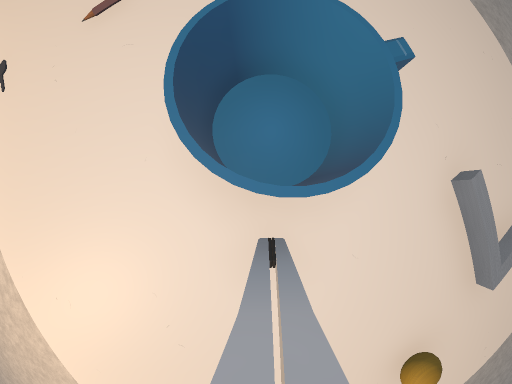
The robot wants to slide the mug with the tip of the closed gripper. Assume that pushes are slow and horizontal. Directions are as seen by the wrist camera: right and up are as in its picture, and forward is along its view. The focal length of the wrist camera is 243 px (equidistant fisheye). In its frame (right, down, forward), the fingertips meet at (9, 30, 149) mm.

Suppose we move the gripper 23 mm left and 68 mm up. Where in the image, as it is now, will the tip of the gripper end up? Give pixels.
(233, 131)

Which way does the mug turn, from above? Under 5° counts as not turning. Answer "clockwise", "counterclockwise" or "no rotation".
clockwise

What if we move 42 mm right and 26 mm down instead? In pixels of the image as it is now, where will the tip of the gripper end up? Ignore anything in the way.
(333, 276)
